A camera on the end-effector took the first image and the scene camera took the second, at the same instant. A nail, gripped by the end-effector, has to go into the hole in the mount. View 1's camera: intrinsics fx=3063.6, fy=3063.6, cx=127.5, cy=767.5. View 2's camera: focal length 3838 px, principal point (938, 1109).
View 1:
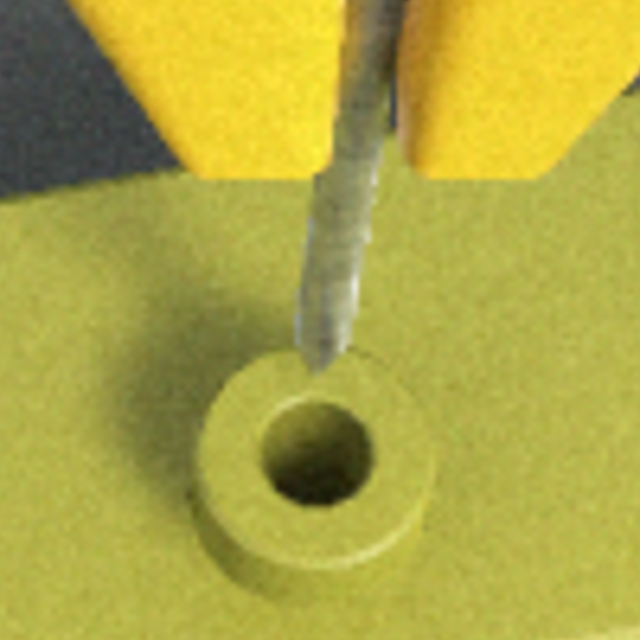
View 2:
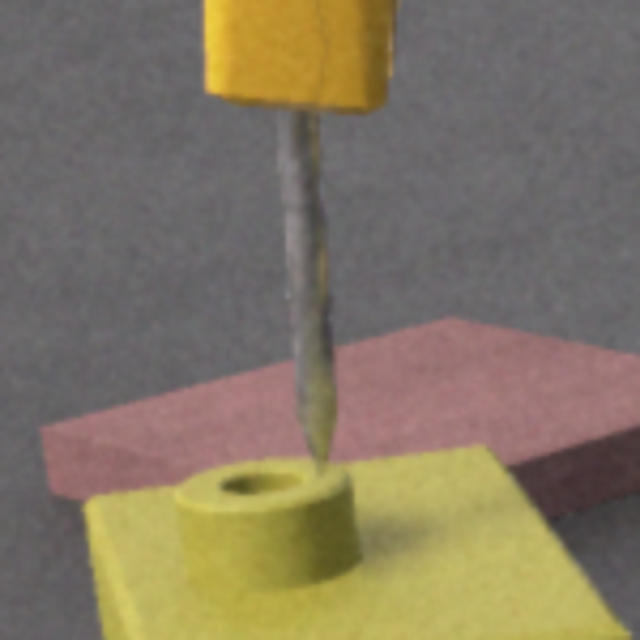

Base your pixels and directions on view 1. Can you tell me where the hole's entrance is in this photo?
(315, 451)

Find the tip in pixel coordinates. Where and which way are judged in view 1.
(315, 374)

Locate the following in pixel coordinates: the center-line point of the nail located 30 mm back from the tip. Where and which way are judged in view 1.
(366, 43)

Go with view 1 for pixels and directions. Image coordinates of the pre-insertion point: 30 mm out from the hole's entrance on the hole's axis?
(358, 173)

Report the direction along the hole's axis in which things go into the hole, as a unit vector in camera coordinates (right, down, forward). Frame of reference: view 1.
[0.00, 0.29, 0.96]

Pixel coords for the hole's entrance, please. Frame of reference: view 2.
(262, 481)

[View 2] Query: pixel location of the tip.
(321, 474)

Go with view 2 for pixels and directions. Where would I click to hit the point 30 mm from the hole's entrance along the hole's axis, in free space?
(204, 47)

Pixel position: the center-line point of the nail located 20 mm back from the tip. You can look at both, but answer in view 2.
(302, 190)

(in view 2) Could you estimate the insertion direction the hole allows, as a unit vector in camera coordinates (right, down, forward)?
[0.05, 0.90, 0.43]

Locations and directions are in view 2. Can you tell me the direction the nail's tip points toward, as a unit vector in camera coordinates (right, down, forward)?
[-0.01, 0.90, 0.43]

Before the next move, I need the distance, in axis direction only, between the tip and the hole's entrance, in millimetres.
0.2 mm

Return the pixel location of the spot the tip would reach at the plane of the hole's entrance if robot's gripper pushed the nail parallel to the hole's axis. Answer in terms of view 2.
(321, 476)

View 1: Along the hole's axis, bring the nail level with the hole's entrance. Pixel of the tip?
(315, 375)

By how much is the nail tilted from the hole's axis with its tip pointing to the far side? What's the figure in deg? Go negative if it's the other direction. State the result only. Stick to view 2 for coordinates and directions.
1

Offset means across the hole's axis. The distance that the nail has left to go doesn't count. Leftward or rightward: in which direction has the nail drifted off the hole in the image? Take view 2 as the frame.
Rightward

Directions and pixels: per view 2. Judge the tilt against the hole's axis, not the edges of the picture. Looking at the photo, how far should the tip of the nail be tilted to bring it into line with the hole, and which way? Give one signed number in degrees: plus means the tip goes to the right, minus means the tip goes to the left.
3°

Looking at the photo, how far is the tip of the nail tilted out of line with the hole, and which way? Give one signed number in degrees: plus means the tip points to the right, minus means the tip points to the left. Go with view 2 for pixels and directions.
-3°

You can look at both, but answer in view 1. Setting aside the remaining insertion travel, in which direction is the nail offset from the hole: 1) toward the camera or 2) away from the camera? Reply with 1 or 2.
2

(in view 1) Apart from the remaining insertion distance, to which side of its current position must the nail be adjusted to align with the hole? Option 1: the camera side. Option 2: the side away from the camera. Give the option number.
1
